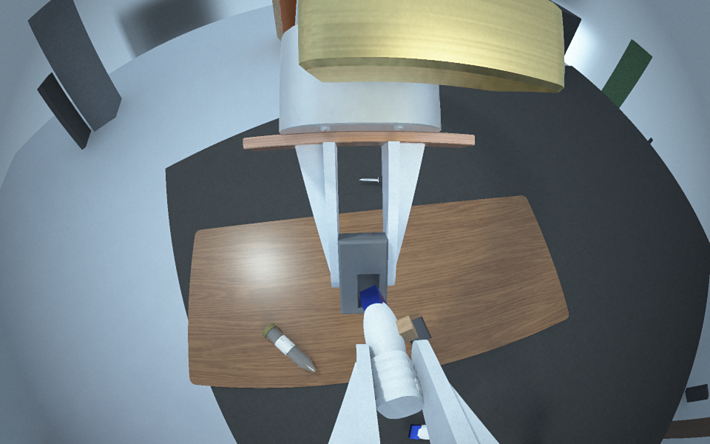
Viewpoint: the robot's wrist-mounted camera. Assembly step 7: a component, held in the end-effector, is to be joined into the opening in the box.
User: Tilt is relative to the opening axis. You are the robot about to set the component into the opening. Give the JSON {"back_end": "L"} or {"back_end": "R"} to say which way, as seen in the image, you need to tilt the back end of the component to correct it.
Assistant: {"back_end": "L"}

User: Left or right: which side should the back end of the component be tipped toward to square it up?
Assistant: Left

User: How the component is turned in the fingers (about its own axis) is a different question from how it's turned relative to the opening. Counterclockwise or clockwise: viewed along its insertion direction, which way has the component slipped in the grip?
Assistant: It has slipped counterclockwise in the grip.

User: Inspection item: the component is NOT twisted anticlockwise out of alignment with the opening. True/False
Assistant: False

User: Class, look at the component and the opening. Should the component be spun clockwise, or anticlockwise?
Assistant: clockwise

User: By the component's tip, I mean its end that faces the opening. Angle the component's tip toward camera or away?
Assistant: away

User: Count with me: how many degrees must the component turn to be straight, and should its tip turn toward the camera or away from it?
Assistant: 12 degrees, away from the camera.

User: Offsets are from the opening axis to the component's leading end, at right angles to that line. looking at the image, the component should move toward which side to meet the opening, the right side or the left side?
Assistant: the left side

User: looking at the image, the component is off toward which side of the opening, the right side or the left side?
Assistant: the right side
